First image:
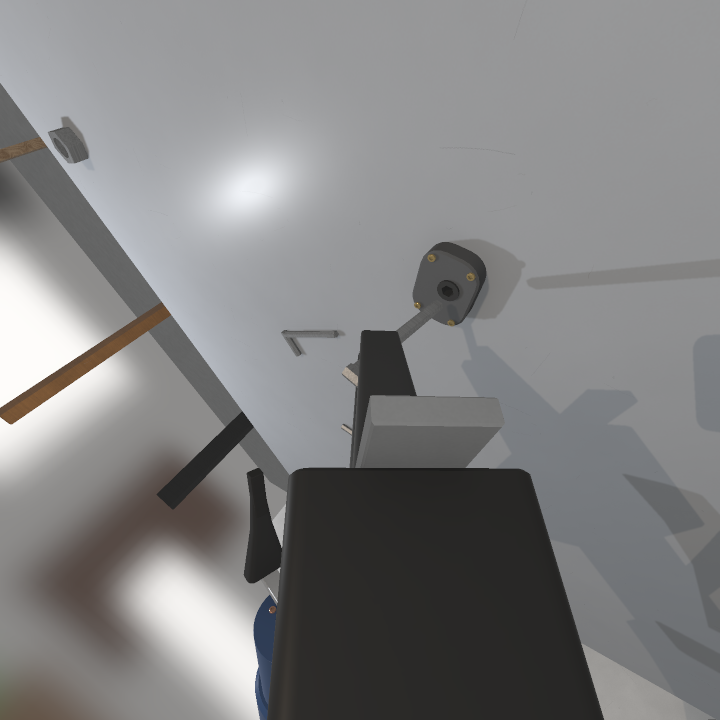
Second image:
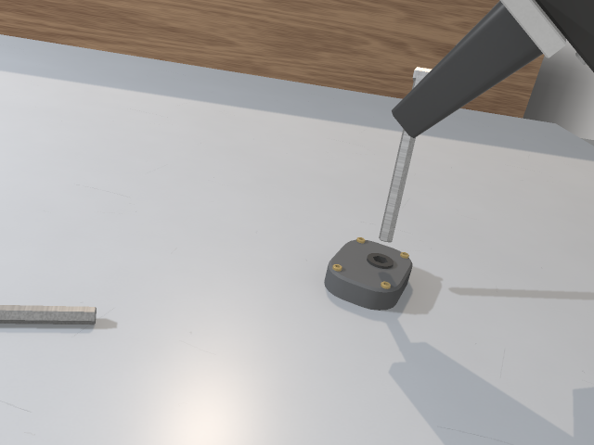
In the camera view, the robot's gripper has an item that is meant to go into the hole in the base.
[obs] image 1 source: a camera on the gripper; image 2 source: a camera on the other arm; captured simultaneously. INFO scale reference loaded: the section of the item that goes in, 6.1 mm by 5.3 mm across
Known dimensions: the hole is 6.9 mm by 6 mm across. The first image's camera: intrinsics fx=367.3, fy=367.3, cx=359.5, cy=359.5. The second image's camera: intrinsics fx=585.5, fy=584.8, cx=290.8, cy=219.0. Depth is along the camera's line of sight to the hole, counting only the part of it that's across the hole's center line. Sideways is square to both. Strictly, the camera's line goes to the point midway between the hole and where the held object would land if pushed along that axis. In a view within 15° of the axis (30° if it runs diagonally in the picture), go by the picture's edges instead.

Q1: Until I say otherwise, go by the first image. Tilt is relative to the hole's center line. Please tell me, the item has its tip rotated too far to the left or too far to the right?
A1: Too far to the right.
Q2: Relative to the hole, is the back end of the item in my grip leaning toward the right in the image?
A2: No
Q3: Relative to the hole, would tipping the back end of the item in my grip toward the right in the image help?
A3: Yes
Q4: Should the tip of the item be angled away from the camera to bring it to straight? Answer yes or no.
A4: no
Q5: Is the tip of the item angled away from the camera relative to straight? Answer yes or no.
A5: yes
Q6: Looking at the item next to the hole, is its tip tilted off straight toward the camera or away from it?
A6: Its tip is tilted off away from the camera.
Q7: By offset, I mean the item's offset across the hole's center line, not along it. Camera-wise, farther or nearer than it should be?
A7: Farther
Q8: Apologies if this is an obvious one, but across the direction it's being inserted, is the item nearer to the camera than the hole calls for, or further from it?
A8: further
